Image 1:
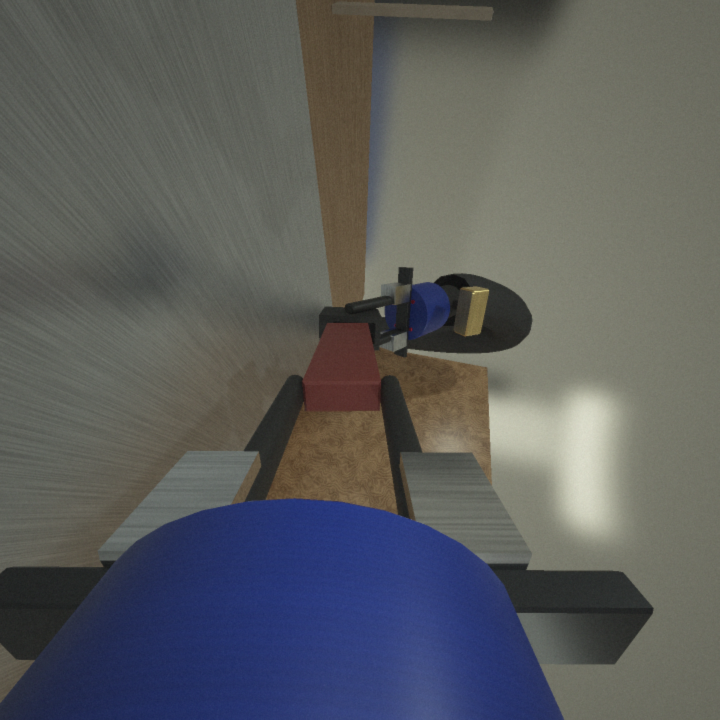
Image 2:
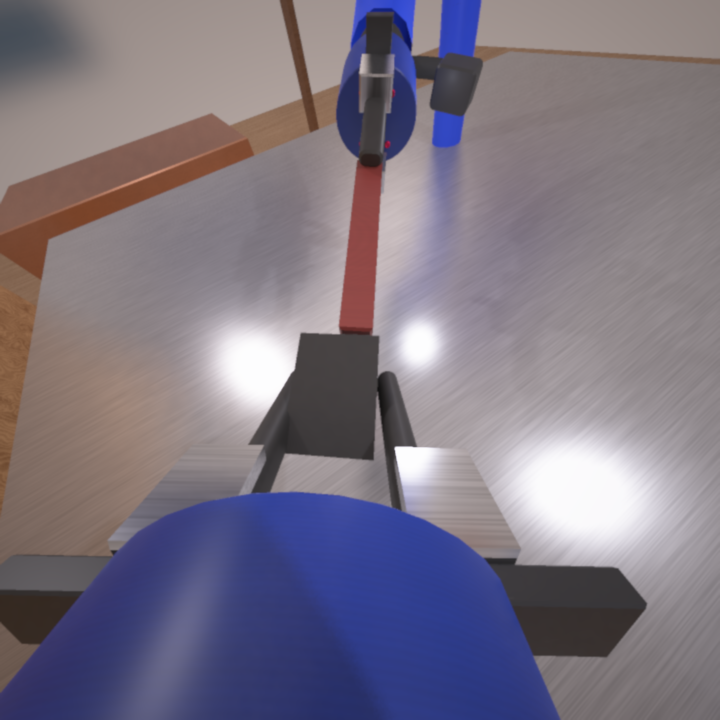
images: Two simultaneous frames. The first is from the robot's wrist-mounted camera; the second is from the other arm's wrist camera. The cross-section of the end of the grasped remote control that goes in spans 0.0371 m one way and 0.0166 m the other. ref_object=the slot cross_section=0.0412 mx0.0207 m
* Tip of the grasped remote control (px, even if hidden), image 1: (347, 331)
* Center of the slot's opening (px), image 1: (353, 332)
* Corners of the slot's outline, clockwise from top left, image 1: (332, 321), (375, 323), (374, 343), (332, 342)
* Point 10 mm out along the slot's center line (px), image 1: (353, 335)
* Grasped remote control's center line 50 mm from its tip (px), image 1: (346, 348)
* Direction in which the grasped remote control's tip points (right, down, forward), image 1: [-0.01, -0.36, 0.93]
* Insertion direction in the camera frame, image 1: [0.00, -0.36, 0.93]
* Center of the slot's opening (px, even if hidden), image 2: (346, 357)
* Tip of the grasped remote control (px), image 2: (356, 345)
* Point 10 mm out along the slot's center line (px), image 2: (348, 339)
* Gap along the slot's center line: 9.5 mm
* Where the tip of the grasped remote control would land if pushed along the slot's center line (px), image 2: (355, 361)
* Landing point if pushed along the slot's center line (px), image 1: (348, 328)
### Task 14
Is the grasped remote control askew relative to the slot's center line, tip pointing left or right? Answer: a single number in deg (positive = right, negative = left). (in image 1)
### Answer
-1
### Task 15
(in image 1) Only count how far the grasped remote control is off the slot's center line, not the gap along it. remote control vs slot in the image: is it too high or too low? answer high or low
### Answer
high
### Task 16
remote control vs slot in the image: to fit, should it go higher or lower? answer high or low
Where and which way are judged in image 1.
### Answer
low
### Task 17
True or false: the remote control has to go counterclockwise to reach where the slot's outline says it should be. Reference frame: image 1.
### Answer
False.
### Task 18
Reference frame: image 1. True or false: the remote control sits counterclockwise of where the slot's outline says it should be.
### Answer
True.
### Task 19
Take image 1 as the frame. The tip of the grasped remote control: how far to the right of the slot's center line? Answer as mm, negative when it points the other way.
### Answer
-5.6
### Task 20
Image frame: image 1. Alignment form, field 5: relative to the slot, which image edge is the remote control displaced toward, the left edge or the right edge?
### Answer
Left edge
